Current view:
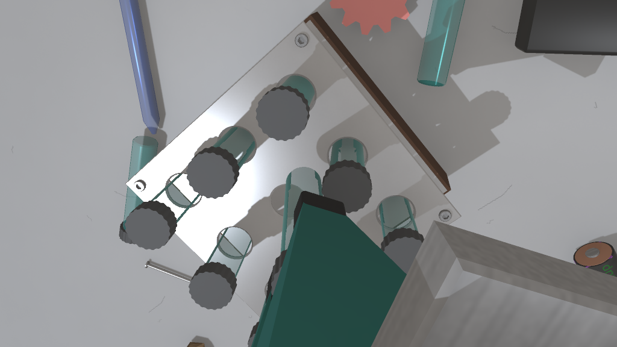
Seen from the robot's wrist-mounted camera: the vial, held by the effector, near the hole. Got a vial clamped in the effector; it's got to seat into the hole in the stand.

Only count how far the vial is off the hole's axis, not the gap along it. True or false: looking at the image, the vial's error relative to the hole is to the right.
True
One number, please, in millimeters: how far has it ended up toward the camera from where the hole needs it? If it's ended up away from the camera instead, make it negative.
+19.8 mm
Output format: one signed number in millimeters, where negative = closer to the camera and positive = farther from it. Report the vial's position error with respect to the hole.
-19.8
